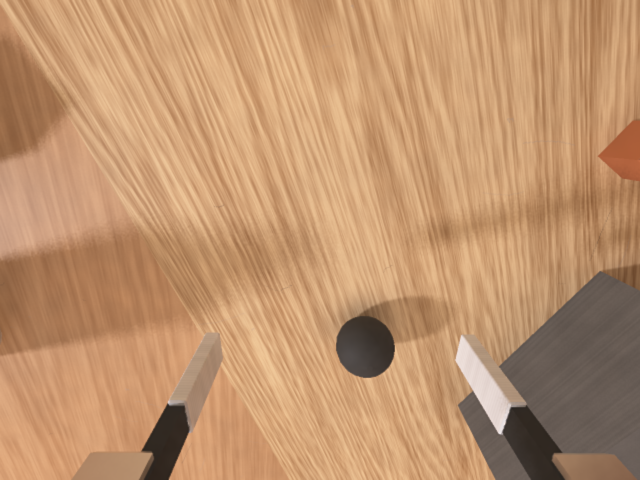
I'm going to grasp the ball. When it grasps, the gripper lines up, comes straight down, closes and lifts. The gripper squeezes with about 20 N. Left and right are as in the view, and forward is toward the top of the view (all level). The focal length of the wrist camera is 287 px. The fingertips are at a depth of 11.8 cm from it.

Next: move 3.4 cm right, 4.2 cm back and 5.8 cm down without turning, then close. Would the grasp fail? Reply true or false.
false

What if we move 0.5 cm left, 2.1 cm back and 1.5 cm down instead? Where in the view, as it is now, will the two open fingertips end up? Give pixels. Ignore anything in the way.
[226, 359] and [425, 360]

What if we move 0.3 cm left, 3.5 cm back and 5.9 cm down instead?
[253, 325] and [403, 326]
